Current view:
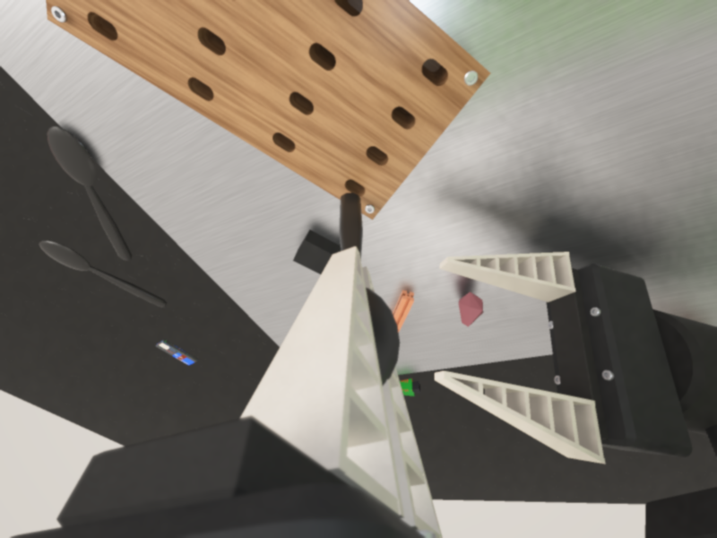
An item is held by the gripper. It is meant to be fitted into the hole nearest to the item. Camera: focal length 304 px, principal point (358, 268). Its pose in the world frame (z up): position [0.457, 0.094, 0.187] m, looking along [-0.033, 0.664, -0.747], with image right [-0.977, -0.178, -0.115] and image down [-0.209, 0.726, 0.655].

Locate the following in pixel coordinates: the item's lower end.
(350, 195)
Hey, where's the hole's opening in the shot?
(355, 188)
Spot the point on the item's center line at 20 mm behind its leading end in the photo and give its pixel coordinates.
(350, 214)
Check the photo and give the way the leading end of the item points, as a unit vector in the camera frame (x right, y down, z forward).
[-0.03, -0.64, 0.77]
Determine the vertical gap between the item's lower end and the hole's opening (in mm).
3.1 mm
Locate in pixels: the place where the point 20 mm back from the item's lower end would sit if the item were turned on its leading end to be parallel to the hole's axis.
(344, 215)
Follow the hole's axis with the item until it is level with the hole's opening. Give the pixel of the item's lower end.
(351, 192)
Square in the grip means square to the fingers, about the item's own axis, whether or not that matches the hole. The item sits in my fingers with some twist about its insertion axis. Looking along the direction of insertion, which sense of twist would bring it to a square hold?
Counterclockwise
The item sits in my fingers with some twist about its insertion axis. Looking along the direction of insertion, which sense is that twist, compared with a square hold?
Clockwise
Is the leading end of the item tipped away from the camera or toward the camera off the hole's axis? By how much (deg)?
away, 4 deg
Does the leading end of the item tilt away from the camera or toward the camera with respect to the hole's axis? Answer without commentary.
away
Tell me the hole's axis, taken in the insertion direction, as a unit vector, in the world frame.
[0.00, 0.00, -1.00]
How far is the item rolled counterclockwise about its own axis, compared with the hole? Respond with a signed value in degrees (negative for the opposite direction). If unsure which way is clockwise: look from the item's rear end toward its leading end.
30
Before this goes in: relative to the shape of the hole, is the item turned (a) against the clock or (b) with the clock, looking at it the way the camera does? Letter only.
a
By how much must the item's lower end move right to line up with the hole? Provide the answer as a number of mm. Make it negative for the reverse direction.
1.4
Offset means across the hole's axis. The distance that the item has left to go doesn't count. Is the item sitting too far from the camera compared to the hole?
Yes
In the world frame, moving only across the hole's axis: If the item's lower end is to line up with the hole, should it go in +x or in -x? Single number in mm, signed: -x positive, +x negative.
1.6
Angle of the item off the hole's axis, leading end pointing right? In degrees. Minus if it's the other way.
-8
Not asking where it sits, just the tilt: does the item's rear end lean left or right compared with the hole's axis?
right
